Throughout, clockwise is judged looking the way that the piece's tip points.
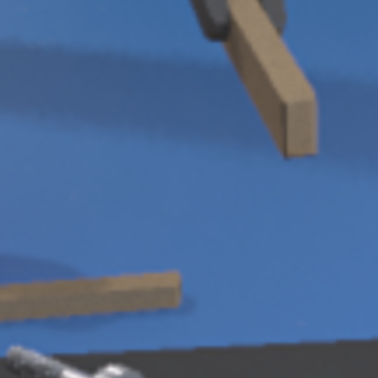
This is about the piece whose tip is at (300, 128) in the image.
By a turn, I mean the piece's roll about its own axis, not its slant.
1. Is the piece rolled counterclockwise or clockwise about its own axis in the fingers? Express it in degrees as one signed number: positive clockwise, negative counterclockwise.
+10
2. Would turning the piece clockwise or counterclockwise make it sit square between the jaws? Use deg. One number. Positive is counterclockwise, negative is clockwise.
+10
